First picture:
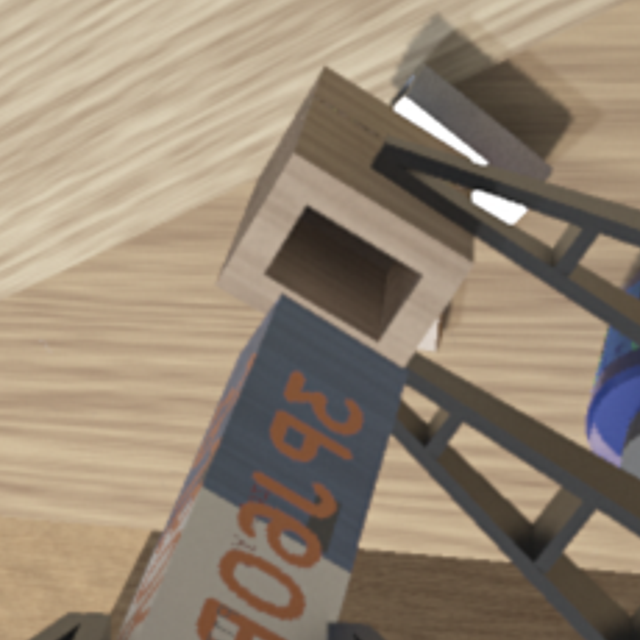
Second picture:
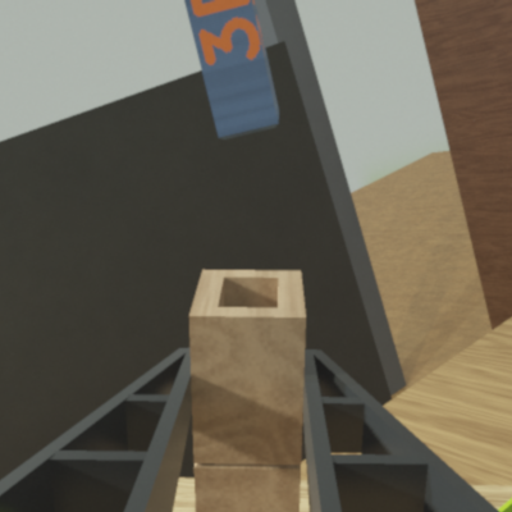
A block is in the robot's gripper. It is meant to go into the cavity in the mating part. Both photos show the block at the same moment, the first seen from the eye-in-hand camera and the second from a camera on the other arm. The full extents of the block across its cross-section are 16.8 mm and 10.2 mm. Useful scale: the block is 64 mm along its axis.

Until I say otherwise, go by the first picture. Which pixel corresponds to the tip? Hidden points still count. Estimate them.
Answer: x=324, y=359
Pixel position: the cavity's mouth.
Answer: x=343, y=274
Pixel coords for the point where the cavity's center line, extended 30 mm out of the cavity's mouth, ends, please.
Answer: x=325, y=361
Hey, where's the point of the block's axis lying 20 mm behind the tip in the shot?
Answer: x=286, y=464
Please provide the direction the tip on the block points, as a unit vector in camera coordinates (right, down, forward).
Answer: [0.23, -0.65, 0.72]
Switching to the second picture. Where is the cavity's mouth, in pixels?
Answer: x=249, y=291
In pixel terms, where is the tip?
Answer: x=251, y=127
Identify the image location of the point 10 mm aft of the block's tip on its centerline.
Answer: x=237, y=68
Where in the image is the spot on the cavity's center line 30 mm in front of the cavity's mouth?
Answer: x=250, y=129
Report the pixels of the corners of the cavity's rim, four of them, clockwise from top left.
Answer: x=223, y=276, x=278, y=277, x=279, y=307, x=217, y=307
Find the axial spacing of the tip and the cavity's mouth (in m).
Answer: 0.0303
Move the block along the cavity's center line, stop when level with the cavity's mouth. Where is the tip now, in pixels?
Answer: x=251, y=291
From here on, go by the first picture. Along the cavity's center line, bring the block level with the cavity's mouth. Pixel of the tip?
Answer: x=342, y=272
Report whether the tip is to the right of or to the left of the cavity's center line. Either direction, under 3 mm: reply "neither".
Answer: neither
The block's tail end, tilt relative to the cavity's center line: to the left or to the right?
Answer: Left
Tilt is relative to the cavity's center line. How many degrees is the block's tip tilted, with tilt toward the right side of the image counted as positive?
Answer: 5°
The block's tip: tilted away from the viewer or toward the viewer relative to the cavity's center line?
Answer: Toward
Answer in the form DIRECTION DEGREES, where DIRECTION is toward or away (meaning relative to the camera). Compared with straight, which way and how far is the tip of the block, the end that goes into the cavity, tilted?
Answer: toward 13
